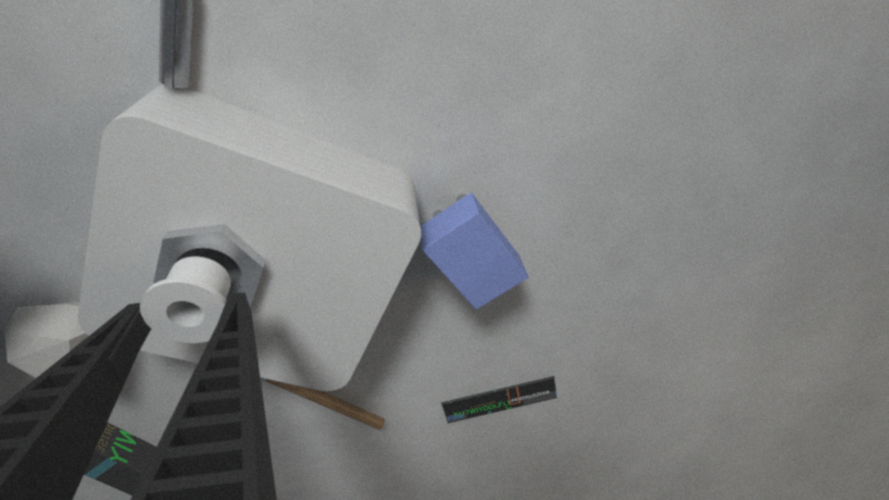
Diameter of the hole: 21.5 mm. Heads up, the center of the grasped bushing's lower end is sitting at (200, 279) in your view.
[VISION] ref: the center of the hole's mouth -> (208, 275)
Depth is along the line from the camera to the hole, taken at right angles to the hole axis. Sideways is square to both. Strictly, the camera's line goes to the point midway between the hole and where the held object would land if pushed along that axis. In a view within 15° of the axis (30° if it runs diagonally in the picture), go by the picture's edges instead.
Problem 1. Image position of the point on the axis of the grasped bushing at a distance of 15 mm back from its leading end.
(187, 310)
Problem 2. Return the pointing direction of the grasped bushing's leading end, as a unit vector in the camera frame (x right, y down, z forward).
[-0.10, -0.59, 0.80]
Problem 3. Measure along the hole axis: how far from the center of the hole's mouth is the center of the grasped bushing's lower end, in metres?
0.003 m
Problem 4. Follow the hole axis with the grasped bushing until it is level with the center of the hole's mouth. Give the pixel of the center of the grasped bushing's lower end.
(203, 274)
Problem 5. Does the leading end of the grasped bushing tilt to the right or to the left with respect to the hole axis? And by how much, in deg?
Left, 2 deg
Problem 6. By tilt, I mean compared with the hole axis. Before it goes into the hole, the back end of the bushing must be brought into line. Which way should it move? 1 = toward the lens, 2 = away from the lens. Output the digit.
1
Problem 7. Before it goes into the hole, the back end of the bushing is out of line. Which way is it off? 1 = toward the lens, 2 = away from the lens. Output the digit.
2
